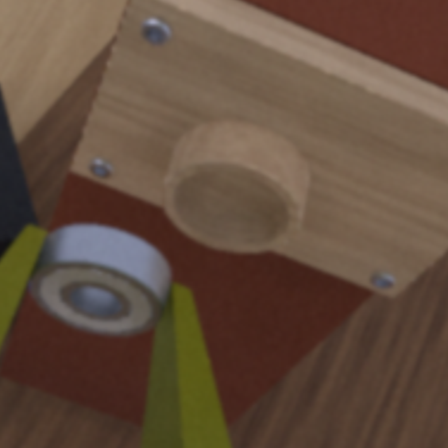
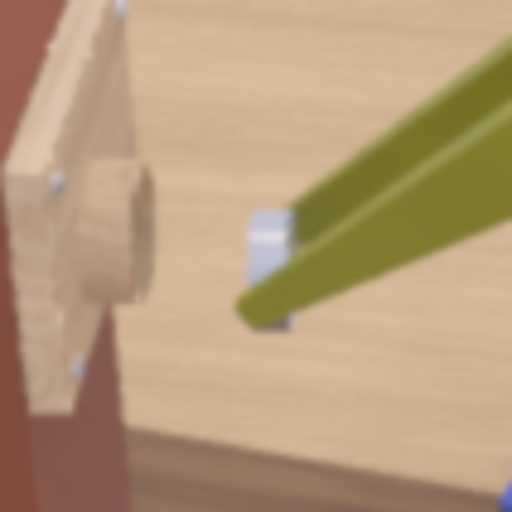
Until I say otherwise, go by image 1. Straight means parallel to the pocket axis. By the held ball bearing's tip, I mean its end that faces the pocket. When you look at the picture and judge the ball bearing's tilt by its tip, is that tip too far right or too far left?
The tip is too far left.
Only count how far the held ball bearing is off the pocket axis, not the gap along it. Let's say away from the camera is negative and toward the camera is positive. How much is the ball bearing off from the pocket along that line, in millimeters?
+6.6 mm
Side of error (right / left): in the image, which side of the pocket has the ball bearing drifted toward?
Left
